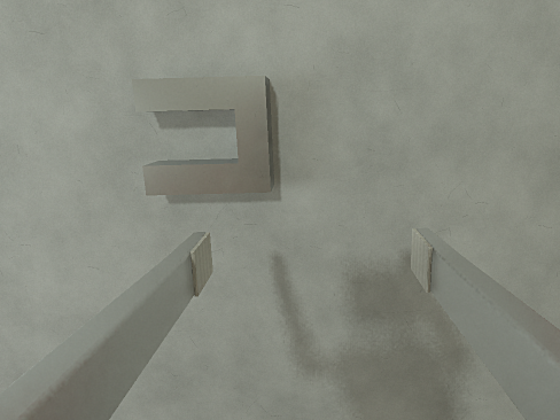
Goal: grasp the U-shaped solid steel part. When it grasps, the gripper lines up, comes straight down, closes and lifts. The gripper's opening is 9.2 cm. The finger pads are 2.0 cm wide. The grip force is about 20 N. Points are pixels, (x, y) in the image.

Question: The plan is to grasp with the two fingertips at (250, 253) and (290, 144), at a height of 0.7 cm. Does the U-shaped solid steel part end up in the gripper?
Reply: No
